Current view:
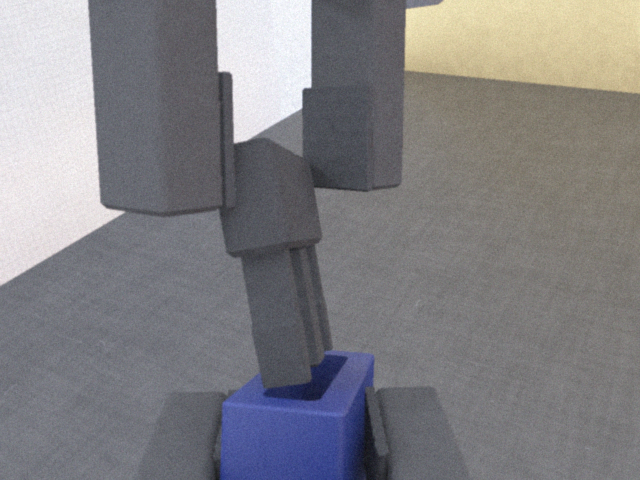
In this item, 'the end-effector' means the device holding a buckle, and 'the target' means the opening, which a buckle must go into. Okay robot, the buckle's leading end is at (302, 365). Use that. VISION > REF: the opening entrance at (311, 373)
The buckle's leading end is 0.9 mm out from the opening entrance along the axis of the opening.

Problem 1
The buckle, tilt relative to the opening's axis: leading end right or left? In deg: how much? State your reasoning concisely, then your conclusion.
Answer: Leading end at (302, 365)
30 mm back along its center line: (272, 193)
If it were straight, that would be at (308, 190)
The difference has a component of 36.7 px left
At about 5.85 px/mm, that's 36.7 / 5.85 = 6.3 mm
Its rear end leans asin(6.3 / 30) = 12° that way, so its leading end points right
Answer: 12° right
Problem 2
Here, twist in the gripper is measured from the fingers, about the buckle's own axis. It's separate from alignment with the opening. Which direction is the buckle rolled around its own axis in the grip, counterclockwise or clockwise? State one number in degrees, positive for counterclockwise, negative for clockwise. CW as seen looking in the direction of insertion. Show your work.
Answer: Across its leading end, its midline runs from (281, 368) to (322, 362)
Square in the fingers, that would run from (287, 365) to (317, 365)
So it's rolled about 32° counterclockwise
Answer: 32
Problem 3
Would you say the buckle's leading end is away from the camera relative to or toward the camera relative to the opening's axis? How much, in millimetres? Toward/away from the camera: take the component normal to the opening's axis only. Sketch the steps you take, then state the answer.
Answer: Leading end at (302, 365), opening at (311, 373)
Gap along the axis ≈ 0.9 mm
Pushed straight in, it lands at (302, 371)
Its miss has a component of 2.3 px away from the camera
Scale that way ≈ 1.44 px/mm
Offset = 2.3 / 1.44 = 1.6 mm
Answer: 1.6 mm away
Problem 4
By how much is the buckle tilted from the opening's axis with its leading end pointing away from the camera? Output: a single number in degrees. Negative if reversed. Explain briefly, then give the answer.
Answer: If it were straight, the buckle would be seen about 77° from end-on
It's seen about 79° from end-on
Its rear end leans 79 - 77 = 2° away from the camera, so its leading end points toward the camera
Answer: -2
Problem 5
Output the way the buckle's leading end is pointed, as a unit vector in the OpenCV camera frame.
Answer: [0.17, 0.98, 0.00]
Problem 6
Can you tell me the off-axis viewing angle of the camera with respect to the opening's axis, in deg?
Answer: 76
